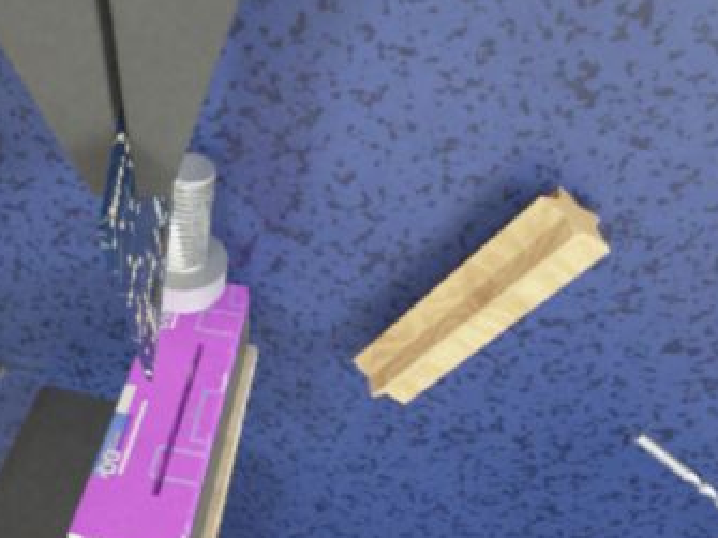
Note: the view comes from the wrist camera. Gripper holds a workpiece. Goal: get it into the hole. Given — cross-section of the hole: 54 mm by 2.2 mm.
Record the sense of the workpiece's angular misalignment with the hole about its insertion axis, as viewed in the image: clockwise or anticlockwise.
anticlockwise

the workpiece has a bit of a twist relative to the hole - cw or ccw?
ccw

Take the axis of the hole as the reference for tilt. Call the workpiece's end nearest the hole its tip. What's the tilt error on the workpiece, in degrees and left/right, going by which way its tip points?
3.9° right

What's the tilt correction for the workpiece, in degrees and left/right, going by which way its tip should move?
3.9° left

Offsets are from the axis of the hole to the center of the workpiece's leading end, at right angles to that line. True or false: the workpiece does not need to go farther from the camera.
True

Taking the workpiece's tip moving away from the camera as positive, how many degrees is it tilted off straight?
16.0°

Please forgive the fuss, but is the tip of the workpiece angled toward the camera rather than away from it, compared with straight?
No

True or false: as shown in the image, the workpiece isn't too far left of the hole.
False

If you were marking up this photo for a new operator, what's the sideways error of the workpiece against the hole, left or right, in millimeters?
Left, 2.4 mm
